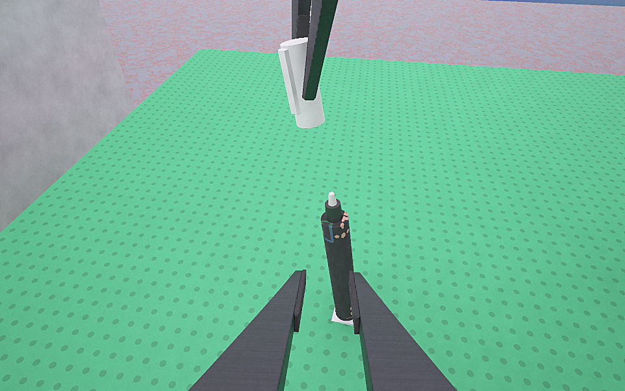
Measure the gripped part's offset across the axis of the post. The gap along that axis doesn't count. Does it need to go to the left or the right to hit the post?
right

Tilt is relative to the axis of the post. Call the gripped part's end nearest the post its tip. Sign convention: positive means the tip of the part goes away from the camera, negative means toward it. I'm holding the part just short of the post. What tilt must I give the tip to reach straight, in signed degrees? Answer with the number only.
6

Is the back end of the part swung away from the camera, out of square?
Yes

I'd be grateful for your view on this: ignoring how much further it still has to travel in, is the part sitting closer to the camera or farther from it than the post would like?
farther

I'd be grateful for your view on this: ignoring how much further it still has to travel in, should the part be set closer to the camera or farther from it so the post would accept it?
closer

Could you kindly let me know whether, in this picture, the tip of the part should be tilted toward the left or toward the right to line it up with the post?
The tip should be tilted toward the left.

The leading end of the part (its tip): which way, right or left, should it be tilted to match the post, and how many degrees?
Left, 2°

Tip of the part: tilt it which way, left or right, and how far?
2° to the left
